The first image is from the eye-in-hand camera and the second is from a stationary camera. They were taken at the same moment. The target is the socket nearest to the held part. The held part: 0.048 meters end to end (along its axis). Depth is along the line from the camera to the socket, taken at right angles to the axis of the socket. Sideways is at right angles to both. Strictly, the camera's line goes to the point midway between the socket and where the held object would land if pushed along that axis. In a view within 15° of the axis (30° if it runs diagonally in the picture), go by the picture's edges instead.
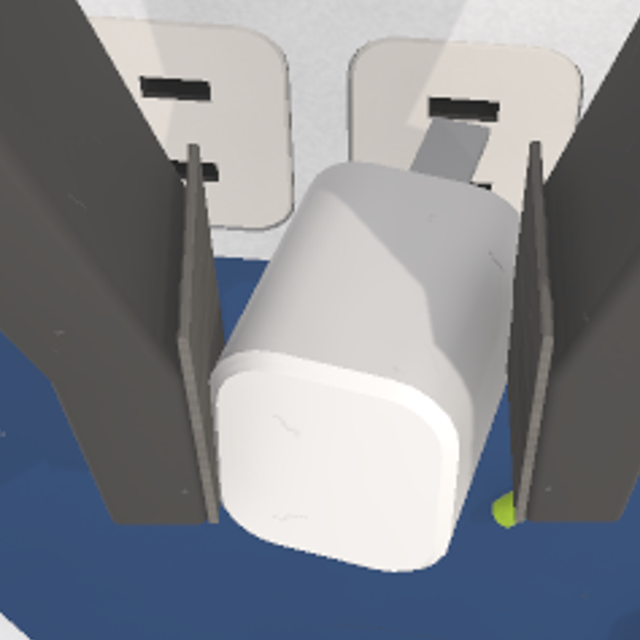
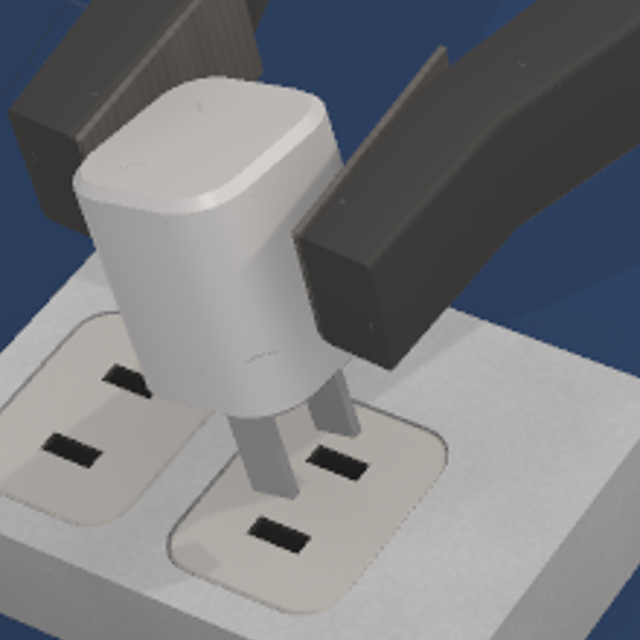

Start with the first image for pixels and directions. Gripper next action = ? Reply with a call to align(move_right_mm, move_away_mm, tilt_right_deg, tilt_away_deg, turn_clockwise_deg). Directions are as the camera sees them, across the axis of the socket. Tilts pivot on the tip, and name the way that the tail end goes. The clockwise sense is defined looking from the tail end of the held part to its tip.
align(0.0, 1.7, 12, 8, 0)
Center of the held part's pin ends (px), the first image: (458, 172)
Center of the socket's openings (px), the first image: (460, 151)
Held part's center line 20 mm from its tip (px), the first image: (409, 286)
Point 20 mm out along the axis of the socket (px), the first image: (448, 286)
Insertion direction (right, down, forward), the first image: [0.09, -0.85, 0.52]
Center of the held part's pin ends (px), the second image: (308, 463)
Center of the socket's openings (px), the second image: (308, 498)
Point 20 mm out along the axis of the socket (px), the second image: (275, 393)
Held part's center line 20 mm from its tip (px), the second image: (264, 332)
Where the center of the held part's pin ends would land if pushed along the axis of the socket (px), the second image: (316, 489)
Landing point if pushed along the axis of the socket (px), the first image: (461, 140)
